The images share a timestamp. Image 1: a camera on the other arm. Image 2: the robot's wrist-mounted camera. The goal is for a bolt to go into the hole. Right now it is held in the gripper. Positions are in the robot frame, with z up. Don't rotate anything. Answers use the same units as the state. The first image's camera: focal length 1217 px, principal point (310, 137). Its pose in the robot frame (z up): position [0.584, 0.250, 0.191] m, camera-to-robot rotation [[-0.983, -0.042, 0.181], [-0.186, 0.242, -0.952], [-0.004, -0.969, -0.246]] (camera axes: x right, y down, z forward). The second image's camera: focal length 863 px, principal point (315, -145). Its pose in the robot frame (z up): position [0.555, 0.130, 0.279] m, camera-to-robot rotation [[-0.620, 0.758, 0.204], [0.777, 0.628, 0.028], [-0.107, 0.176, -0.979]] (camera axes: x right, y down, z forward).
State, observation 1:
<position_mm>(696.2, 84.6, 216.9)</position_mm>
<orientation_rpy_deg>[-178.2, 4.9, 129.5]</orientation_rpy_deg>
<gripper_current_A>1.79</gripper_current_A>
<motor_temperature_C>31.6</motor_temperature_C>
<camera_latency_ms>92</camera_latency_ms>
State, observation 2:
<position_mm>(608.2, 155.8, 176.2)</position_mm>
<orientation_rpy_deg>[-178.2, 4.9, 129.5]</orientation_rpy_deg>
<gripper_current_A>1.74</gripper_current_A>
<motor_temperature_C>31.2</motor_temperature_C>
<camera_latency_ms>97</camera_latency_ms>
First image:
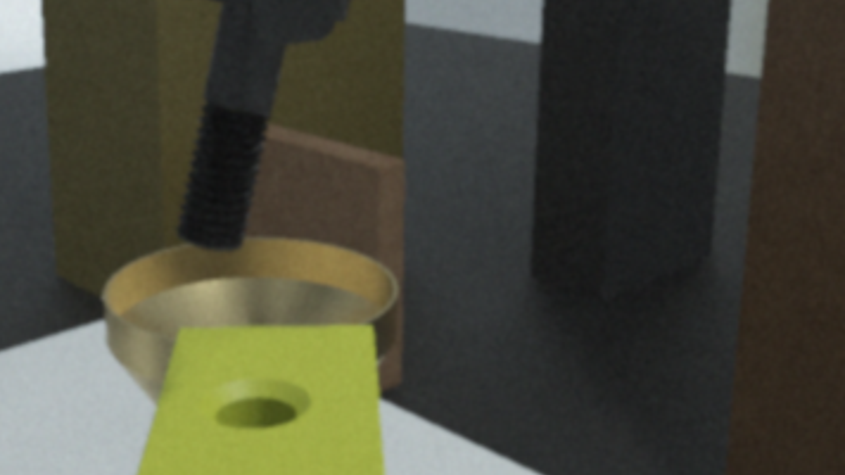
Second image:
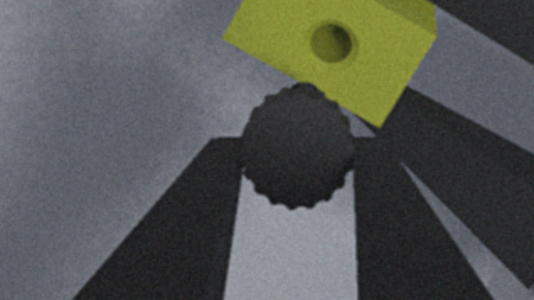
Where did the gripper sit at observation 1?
(696.2, 84.6, 216.9)

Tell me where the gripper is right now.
(608.2, 155.8, 176.2)

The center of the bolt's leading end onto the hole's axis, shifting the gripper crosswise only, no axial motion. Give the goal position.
(604.5, 156.3, 176.2)

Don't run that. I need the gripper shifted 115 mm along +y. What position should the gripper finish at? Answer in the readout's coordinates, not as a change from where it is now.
(608.2, 270.8, 176.2)
